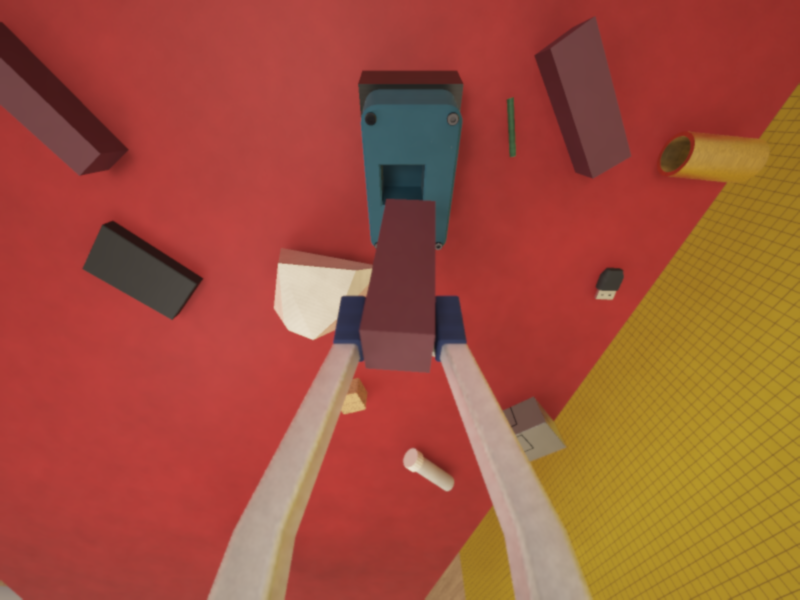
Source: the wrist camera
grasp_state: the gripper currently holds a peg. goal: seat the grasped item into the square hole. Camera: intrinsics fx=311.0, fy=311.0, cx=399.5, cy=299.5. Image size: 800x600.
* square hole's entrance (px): [402, 186]
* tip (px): [410, 221]
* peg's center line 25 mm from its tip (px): [407, 252]
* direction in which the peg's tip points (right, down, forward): [0.08, -0.74, 0.67]
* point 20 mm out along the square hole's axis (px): [402, 205]
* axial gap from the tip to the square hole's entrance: 37.3 mm
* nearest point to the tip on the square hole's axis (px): [403, 223]
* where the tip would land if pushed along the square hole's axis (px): [408, 184]

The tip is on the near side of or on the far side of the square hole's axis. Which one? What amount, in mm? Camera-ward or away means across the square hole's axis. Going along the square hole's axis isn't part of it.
1.3 mm to the near side

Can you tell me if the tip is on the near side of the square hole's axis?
yes

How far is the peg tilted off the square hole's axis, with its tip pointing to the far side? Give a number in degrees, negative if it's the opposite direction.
0

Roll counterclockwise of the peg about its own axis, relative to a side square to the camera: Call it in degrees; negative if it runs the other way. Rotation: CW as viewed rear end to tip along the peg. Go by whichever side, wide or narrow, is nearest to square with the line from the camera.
3
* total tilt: 4°
